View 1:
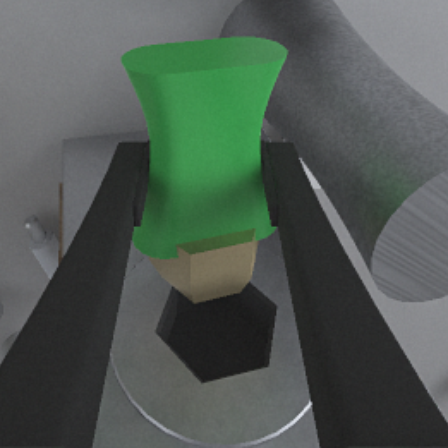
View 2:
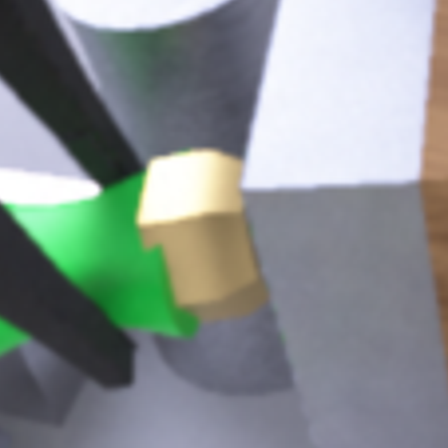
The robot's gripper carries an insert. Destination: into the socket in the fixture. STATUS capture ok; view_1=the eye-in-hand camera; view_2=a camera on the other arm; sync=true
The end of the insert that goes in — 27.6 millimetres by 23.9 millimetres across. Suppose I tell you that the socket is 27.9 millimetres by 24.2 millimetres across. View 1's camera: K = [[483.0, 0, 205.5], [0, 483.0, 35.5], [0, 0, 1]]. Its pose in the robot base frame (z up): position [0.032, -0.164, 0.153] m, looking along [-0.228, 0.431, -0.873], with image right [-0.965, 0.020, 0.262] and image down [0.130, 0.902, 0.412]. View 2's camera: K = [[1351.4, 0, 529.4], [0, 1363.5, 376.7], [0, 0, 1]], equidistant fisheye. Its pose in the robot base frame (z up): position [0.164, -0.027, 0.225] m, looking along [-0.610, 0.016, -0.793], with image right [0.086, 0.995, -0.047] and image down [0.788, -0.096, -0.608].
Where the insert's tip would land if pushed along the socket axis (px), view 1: [203, 291]
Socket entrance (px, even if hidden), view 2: [307, 185]

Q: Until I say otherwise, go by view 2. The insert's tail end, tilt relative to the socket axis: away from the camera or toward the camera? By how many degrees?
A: 4 deg away

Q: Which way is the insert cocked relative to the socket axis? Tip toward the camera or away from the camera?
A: Toward
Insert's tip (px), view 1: [205, 267]
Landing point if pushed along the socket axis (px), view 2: [315, 226]
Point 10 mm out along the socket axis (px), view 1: [221, 288]
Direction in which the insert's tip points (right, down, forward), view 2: [0.98, -0.13, -0.12]
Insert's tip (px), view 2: [264, 229]

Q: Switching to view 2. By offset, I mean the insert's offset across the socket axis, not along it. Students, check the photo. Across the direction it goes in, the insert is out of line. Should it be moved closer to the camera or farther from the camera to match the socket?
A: Closer

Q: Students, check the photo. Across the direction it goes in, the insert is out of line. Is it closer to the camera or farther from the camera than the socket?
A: Farther

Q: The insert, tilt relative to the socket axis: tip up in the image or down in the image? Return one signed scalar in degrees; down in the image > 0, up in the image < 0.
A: -6

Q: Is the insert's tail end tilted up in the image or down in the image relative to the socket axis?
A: Down
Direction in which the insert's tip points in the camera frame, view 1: [0.00, 0.95, 0.31]
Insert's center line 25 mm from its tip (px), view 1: [205, 178]
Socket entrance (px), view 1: [218, 318]
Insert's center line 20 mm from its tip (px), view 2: [149, 248]

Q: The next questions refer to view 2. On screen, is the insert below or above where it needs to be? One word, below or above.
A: below

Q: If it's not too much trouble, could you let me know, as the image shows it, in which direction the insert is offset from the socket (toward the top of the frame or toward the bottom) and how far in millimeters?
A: Toward the bottom of the frame, 6.5 mm
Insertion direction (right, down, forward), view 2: [1.00, -0.03, -0.04]
